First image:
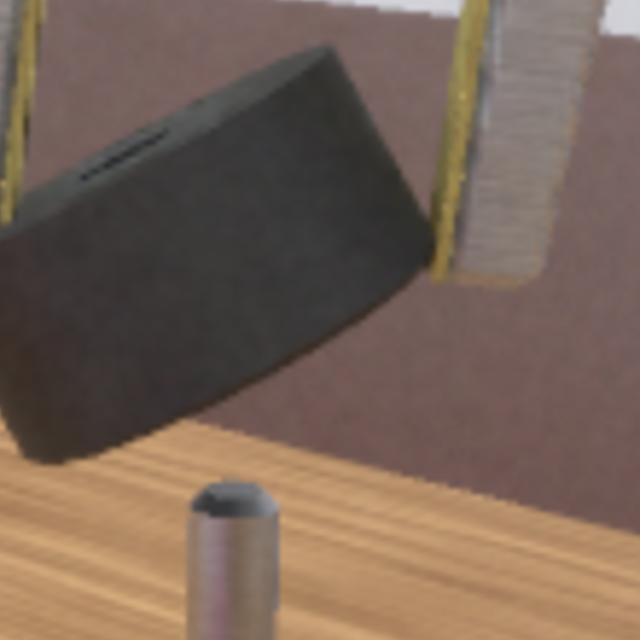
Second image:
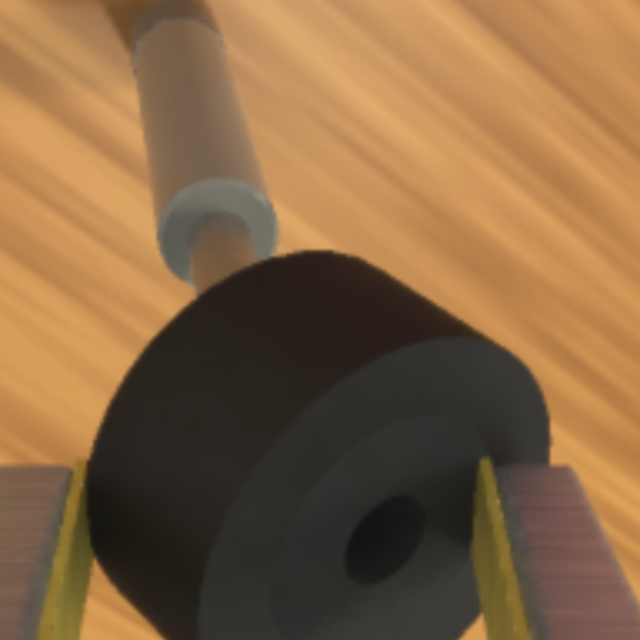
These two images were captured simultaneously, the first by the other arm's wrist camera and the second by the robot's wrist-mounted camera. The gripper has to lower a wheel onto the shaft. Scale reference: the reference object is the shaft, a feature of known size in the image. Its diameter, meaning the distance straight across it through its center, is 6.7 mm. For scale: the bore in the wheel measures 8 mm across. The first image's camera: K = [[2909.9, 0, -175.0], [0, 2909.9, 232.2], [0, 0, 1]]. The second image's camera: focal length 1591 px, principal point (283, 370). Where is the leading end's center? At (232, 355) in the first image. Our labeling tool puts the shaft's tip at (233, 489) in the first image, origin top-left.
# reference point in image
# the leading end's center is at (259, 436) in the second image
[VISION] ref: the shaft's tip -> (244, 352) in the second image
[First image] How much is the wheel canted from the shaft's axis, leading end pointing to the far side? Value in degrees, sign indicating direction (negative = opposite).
-5
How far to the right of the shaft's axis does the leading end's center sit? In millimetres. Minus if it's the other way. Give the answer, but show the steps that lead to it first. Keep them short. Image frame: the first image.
Leading end at (232, 355), shaft at (233, 489)
Gap along the axis ≈ 9.4 mm
Pushed straight on, it lands at (230, 476)
Its miss has a component of 3.7 px left
Scale that way ≈ 13.64 px/mm
Offset = 3.7 / 13.64 = 0.3 mm
Final answer: -0.3
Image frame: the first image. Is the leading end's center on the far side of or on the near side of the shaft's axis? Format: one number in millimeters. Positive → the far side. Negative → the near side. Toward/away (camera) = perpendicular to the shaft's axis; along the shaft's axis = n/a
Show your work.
The first image: leading end at (232, 355), shaft at (233, 489)
The second image: leading end at (259, 436), shaft at (244, 352)
Let g be the gap along the axis, d the offset away from the first image's camera, and s the offset to the right in the first image
s ≈ -0.3 mm
In the first image it looks 9.9 mm out along the axis: 0.95 g + 0.3 d = 9.9
In the second image it looks 7.1 mm out along the axis: 0.46 g + 0.87 d - 0.17 s = 7.1
Solving: g = 9.4 mm, d = 3.1 mm
Final answer: 3.1
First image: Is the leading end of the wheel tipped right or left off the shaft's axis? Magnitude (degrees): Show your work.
Leading end at (232, 355)
10 mm back along its center line: (167, 236)
If it were straight, that would be at (234, 222)
The difference has a component of 66.6 px left
At about 13.73 px/mm, that's 66.6 / 13.73 = 4.9 mm
Its back end leans asin(4.9 / 10) = 29° that way, so its leading end points right
Final answer: 29° right
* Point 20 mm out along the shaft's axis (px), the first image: (237, 223)
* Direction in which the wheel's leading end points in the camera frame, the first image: [0.48, 0.87, 0.05]
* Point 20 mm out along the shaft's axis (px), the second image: (270, 470)
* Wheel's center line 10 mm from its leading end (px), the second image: (331, 495)
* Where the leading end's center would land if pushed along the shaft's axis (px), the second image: (247, 383)
